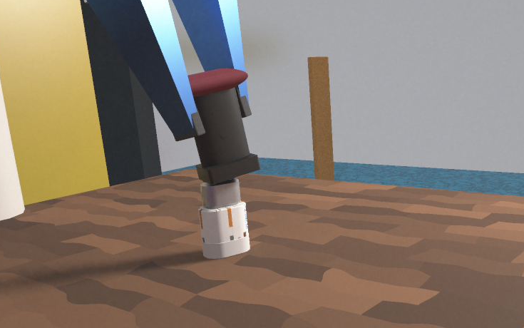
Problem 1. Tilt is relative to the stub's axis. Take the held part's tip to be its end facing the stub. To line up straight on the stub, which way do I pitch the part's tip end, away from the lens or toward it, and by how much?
Toward the lens, 4°

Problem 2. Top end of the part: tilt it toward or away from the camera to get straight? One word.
away

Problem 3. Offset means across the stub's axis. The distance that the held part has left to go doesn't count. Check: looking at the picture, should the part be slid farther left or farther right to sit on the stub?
Farther left

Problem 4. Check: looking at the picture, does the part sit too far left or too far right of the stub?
Too far right

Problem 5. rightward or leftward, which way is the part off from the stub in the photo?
rightward

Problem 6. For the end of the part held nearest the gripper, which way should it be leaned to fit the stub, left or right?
right

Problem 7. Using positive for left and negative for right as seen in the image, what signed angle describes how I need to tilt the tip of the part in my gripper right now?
8°
